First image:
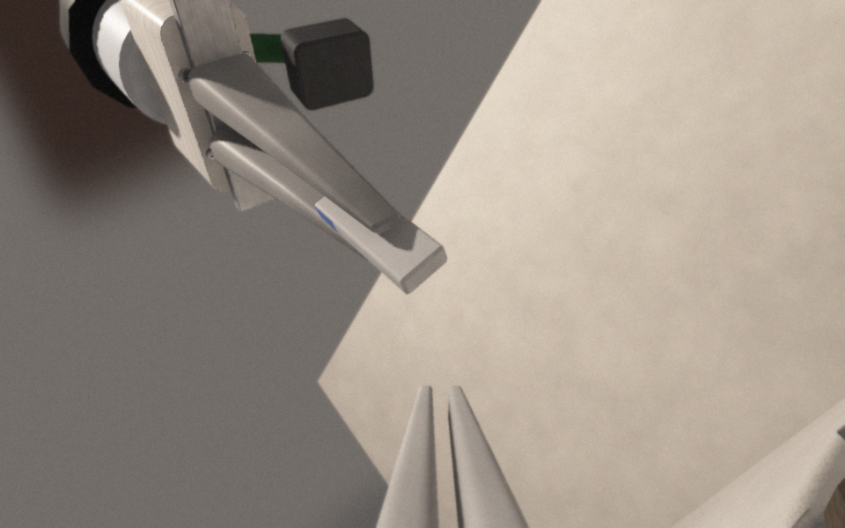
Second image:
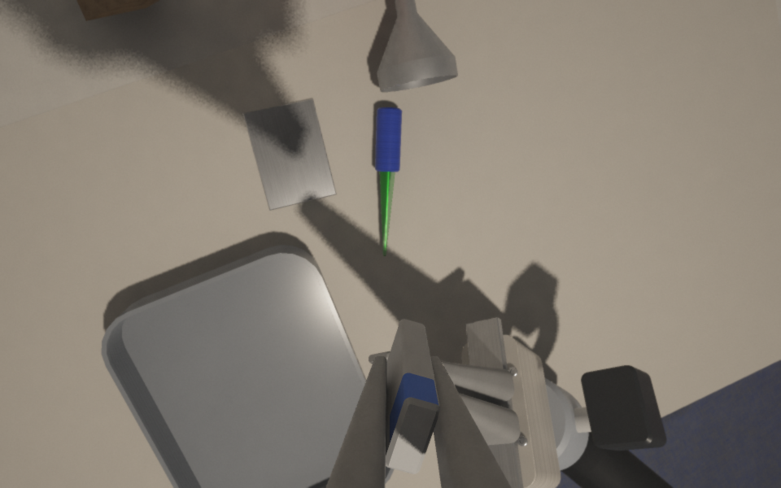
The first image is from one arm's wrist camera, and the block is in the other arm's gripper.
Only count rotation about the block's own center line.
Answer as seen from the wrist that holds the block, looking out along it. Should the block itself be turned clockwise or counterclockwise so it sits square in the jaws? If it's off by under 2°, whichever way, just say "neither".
Counterclockwise
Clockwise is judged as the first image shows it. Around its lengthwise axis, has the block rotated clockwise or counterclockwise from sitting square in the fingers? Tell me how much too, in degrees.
16.7° counterclockwise
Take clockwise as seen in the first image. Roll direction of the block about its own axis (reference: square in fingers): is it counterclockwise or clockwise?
Counterclockwise
